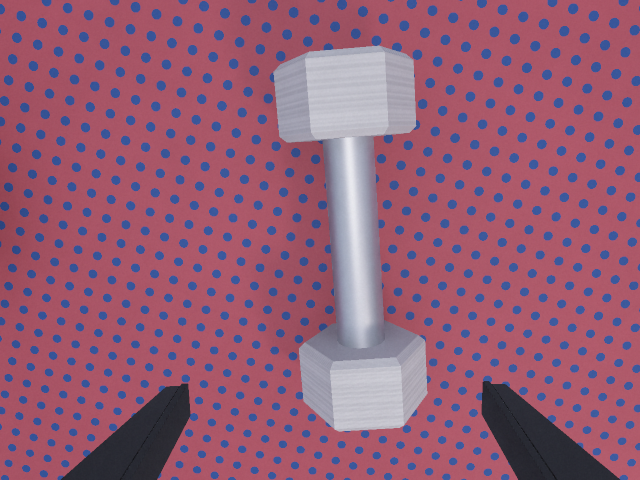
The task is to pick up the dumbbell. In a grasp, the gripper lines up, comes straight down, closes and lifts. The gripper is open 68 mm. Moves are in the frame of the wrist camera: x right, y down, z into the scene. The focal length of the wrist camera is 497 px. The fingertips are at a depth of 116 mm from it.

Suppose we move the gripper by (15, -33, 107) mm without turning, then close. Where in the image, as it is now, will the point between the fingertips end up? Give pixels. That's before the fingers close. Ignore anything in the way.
(362, 249)

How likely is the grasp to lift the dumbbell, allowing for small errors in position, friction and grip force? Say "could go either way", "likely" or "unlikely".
unlikely

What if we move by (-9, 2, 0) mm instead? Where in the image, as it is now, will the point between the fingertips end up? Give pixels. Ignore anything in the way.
(295, 406)

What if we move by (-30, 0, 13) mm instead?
(219, 382)
